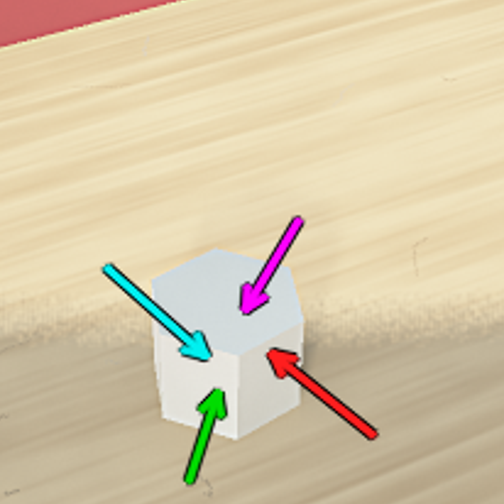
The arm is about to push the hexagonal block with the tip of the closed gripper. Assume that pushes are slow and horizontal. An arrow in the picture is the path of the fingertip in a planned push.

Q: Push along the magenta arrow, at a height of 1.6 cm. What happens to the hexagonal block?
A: It slides along with almost no turn.
